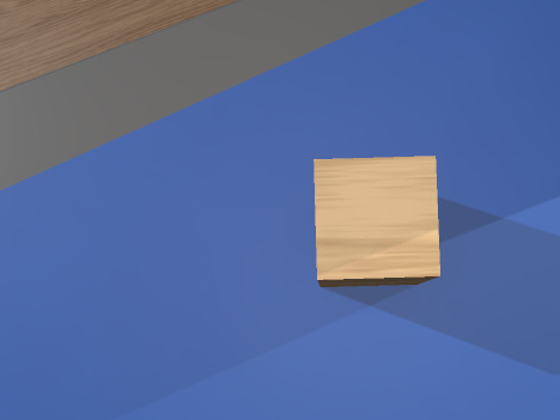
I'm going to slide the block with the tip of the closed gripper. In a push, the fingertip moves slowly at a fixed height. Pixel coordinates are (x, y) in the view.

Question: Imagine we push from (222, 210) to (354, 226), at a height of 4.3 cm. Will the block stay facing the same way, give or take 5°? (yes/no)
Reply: yes

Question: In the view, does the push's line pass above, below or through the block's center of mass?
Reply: Through it

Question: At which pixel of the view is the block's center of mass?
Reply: (371, 228)

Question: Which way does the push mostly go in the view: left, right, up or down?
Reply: right
